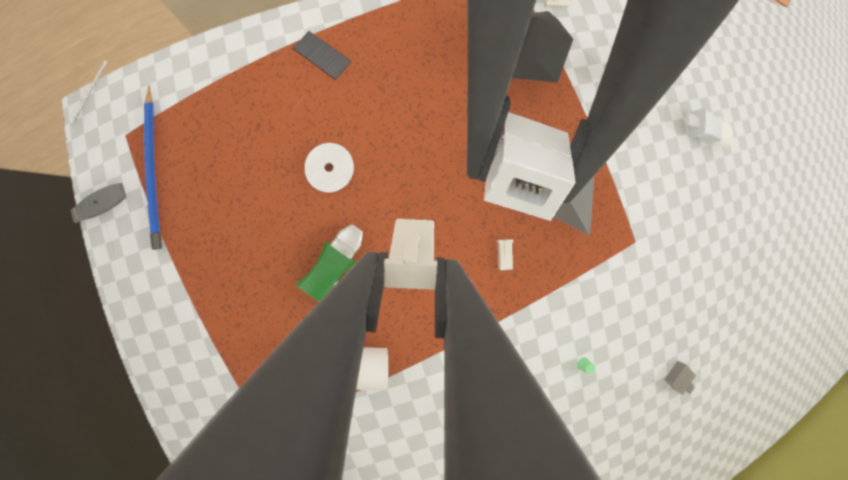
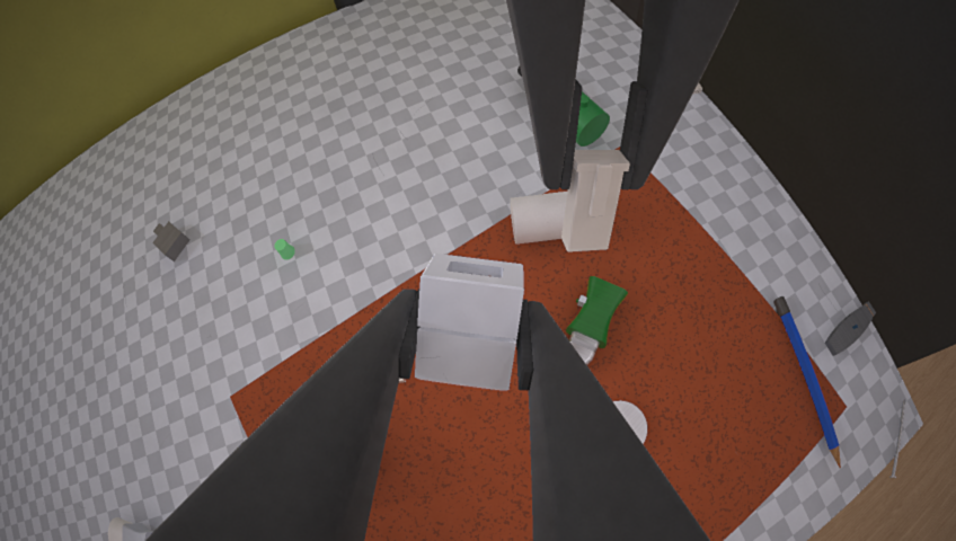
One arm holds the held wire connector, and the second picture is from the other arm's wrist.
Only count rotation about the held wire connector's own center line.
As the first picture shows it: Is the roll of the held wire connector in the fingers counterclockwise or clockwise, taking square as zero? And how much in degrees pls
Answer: 3° counterclockwise

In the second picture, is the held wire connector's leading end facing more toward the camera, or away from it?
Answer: Away
